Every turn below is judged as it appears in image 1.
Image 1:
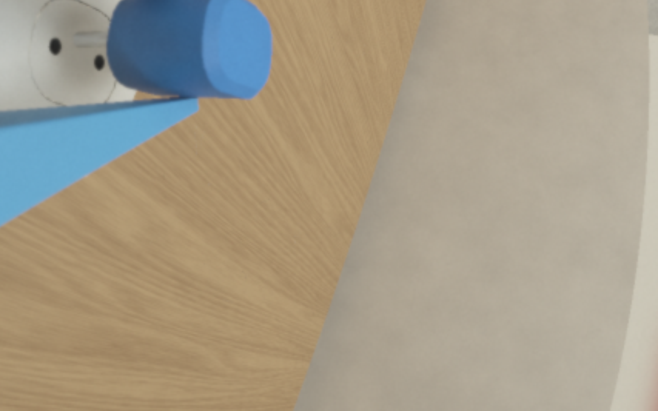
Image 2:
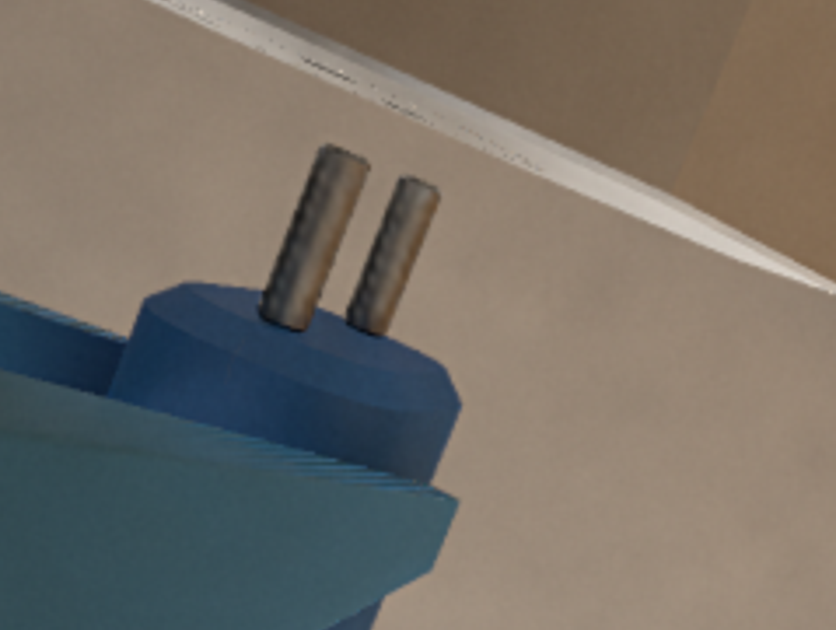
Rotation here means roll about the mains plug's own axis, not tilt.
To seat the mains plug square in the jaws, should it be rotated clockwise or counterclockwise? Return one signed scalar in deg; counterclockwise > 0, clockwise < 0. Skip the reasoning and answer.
12
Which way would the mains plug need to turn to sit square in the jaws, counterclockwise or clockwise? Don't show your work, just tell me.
Counterclockwise
